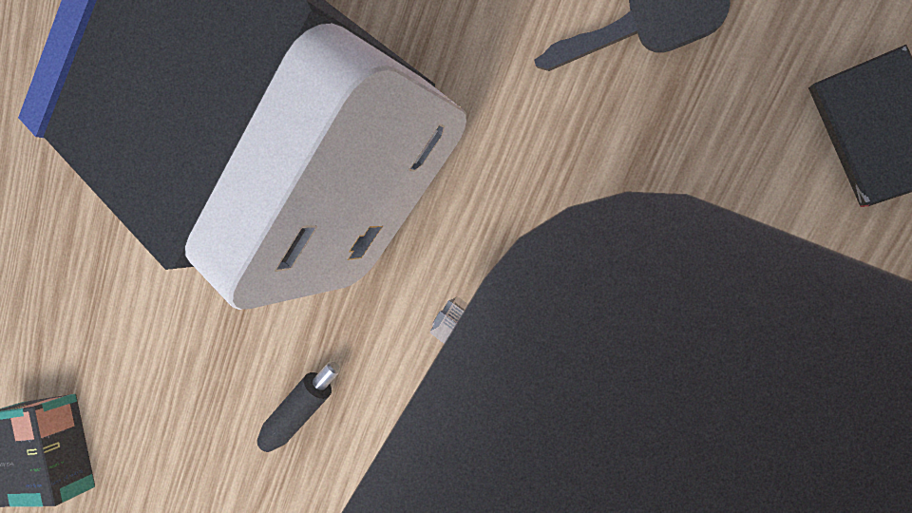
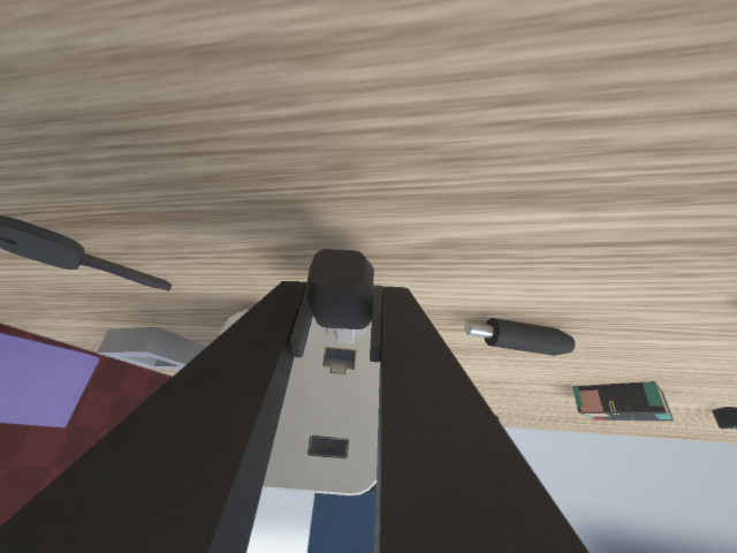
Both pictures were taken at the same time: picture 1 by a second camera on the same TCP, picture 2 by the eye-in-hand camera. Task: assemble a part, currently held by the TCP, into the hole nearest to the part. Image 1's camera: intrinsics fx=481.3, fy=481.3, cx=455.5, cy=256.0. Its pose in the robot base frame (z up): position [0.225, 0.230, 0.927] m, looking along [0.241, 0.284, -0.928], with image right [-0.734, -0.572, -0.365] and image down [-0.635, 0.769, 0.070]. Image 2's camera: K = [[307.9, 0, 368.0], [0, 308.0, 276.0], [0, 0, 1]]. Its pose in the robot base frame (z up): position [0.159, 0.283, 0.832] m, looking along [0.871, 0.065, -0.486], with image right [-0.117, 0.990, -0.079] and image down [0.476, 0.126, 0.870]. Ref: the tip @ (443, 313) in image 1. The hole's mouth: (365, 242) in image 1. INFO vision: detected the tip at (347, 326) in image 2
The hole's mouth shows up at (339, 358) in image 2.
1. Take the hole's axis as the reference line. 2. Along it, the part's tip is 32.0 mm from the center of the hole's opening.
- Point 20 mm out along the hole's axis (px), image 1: (412, 285)
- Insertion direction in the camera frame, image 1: [-0.73, -0.63, 0.24]
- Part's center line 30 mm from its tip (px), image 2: (340, 281)
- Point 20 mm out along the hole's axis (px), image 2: (341, 343)
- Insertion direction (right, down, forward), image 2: [-0.12, 0.48, 0.87]
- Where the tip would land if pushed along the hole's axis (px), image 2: (342, 353)
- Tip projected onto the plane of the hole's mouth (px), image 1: (367, 244)
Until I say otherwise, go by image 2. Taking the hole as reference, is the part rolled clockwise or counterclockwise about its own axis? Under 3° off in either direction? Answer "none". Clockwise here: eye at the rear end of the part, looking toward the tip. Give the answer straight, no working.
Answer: none
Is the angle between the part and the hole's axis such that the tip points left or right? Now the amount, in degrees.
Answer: Right, 6°
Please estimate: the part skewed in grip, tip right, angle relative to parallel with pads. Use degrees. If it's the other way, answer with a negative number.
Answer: 0
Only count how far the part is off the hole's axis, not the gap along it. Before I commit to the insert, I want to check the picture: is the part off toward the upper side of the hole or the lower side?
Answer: It's off toward the upper side in the picture.
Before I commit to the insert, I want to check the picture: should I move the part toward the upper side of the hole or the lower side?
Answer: Move it toward the lower side in the picture.
